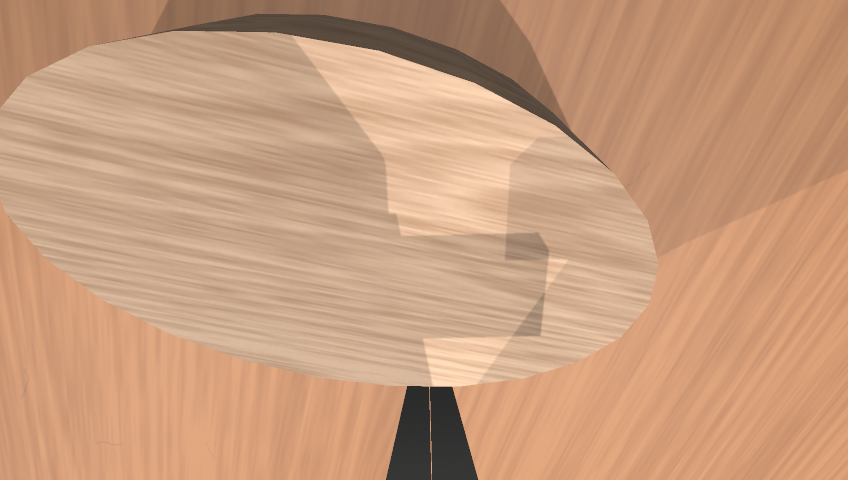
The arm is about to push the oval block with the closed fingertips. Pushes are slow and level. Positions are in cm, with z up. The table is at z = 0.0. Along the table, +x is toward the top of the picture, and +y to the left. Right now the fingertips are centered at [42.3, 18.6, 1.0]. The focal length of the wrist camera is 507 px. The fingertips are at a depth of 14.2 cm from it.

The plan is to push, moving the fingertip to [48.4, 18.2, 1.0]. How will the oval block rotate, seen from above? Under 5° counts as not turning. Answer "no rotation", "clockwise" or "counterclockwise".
counterclockwise

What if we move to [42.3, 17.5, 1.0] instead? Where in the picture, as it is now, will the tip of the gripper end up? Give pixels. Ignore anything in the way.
[470, 389]

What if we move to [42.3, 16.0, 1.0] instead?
[522, 389]

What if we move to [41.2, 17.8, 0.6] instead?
[457, 409]
